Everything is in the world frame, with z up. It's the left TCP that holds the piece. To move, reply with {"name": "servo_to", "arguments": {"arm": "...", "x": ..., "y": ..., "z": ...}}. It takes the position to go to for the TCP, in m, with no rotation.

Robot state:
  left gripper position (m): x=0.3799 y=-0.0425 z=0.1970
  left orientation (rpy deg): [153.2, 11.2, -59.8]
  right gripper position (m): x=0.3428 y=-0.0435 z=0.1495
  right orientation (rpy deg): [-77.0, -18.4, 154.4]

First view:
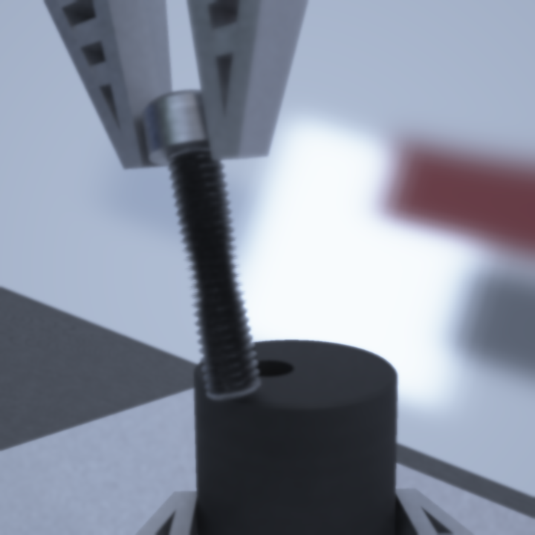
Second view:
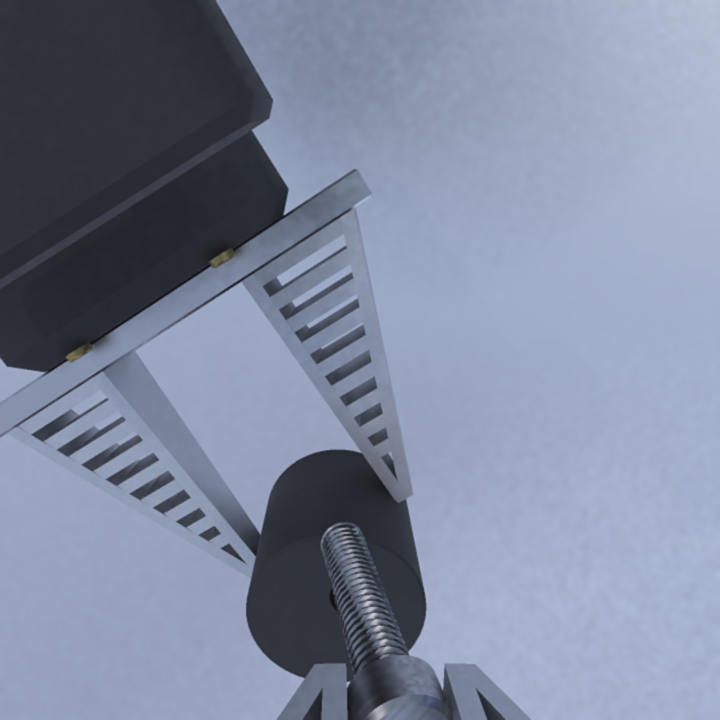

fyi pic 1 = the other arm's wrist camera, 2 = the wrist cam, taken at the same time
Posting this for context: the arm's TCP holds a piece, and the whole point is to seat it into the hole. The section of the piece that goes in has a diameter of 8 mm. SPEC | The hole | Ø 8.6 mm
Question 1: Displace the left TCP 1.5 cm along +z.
{"name": "servo_to", "arguments": {"arm": "left", "x": 0.3799, "y": -0.0425, "z": 0.2120}}
